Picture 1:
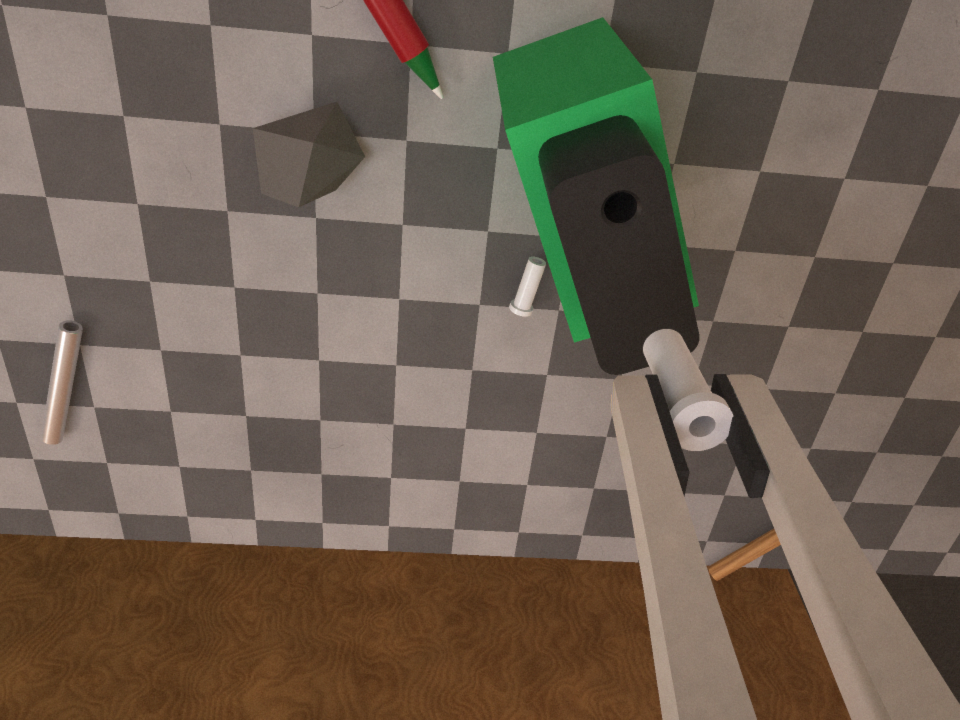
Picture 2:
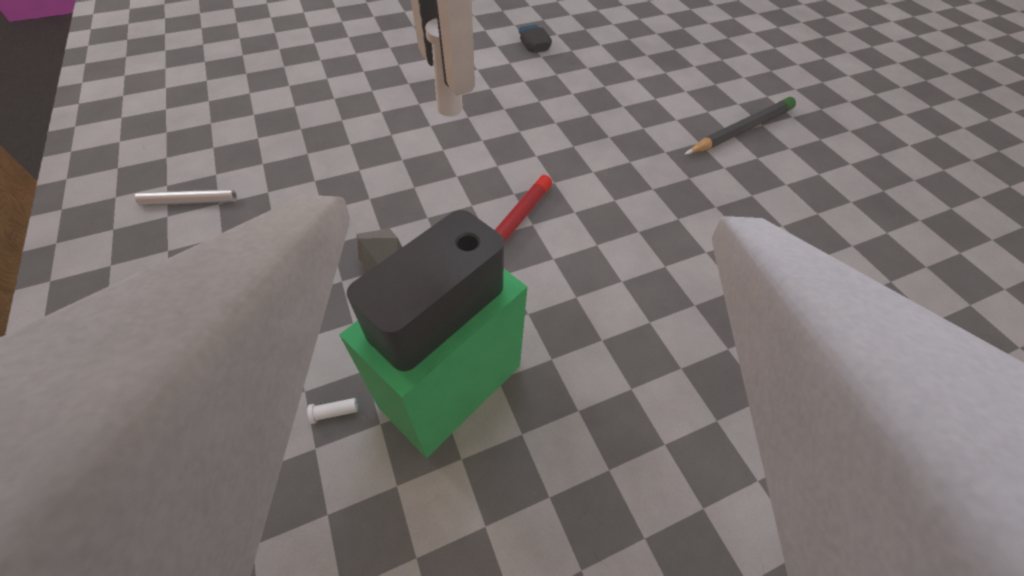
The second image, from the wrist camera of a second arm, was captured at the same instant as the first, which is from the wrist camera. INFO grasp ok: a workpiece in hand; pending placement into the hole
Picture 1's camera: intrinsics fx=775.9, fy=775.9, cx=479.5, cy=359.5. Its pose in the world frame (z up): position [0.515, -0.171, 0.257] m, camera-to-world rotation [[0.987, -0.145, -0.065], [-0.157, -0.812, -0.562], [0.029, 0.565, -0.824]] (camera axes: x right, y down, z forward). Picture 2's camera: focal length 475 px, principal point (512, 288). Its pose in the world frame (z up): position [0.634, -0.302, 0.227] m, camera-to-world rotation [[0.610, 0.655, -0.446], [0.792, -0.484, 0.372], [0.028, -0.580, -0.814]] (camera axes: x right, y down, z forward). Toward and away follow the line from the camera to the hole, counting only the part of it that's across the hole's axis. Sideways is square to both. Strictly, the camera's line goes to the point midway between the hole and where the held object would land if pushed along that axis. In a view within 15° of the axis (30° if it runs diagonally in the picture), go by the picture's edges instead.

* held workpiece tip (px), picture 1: (663, 346)
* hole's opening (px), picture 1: (621, 209)
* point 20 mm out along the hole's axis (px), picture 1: (639, 250)
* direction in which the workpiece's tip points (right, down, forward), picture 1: [-0.06, -0.55, 0.83]
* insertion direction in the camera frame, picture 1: [-0.03, -0.57, 0.82]
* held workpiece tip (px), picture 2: (449, 108)
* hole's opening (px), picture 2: (467, 241)
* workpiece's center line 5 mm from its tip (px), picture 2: (448, 91)
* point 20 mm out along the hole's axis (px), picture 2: (464, 200)
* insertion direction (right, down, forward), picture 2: [-0.03, 0.58, 0.81]
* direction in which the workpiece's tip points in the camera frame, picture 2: [-0.06, 0.56, 0.82]
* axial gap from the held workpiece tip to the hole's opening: 51.9 mm
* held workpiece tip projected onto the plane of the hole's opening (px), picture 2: (461, 238)
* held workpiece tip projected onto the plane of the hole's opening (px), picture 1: (610, 215)
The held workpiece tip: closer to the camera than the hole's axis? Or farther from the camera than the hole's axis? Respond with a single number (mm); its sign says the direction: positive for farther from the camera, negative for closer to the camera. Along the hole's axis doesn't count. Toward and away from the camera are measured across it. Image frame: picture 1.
+0.3
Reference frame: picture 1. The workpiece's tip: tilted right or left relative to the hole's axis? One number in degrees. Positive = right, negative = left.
-2
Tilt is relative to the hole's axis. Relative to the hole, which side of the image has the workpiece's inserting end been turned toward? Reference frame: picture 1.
Left
